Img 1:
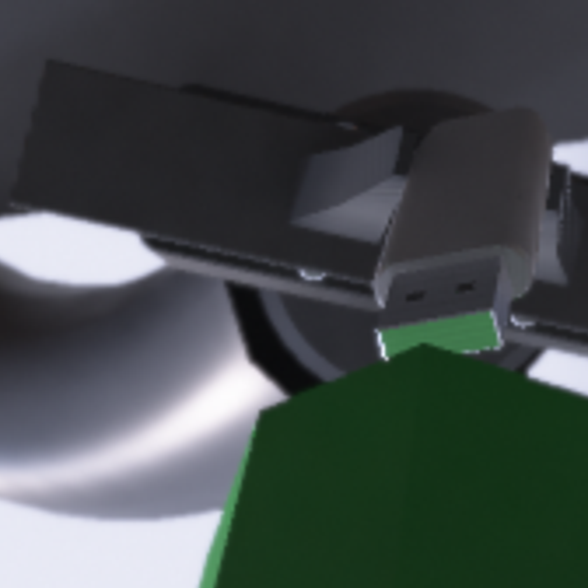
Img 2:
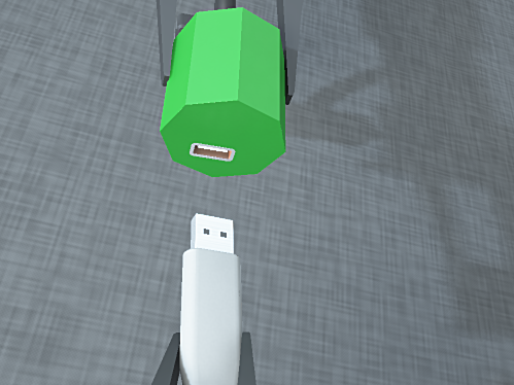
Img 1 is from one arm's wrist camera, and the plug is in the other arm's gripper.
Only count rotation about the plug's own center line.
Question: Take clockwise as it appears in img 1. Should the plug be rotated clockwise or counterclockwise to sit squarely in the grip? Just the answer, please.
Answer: Clockwise
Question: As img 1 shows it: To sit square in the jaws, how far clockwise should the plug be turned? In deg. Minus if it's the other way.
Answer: 27
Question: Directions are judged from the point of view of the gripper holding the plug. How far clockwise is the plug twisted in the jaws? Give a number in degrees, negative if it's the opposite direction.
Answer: 27
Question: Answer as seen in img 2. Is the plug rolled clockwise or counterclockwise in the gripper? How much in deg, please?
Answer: Clockwise, 27 degrees
